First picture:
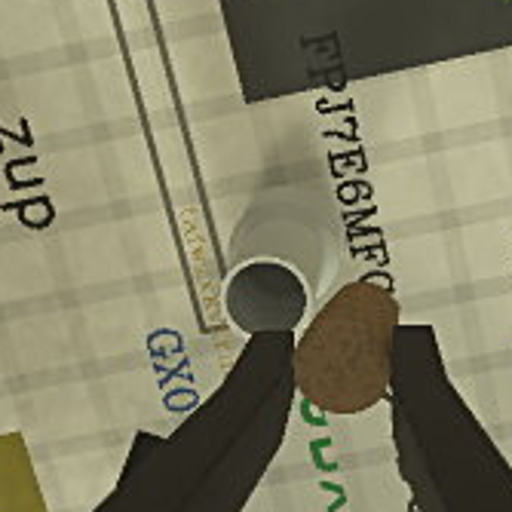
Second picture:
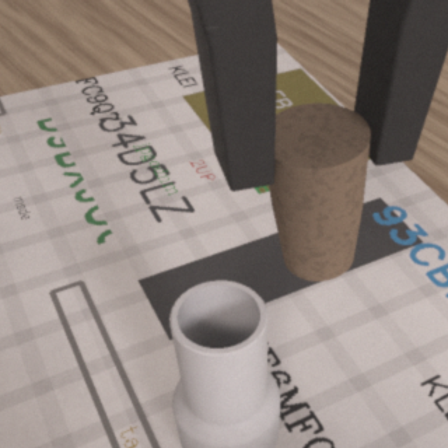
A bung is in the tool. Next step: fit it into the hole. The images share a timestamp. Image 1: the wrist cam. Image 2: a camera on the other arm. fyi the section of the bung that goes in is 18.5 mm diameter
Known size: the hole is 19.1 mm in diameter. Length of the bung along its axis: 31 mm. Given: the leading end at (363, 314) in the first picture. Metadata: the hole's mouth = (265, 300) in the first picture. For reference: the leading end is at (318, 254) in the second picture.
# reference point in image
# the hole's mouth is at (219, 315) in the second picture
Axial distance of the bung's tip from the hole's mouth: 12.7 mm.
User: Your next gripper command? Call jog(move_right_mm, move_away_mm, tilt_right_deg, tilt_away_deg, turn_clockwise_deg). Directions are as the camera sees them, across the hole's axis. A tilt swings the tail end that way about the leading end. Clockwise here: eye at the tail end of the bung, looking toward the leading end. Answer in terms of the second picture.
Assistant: jog(-22.4, -7.6, 6, 1, 0)
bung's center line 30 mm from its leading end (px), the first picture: (342, 366)
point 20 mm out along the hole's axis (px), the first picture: (253, 330)
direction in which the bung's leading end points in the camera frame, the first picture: [0.10, -0.23, 0.97]
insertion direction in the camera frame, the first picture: [0.00, -0.24, 0.97]
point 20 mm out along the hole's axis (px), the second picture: (213, 252)
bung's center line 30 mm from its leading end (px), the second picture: (316, 138)
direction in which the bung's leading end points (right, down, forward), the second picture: [0.04, 0.58, 0.81]
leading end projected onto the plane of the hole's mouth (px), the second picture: (314, 292)
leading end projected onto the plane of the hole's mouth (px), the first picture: (365, 295)
